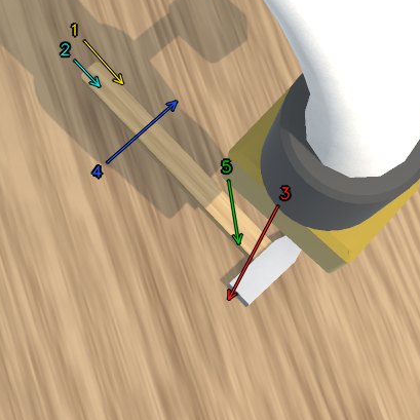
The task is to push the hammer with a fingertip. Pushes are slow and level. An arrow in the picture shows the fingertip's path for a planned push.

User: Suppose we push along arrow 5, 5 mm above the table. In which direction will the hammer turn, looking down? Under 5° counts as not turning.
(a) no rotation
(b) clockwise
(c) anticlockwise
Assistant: c
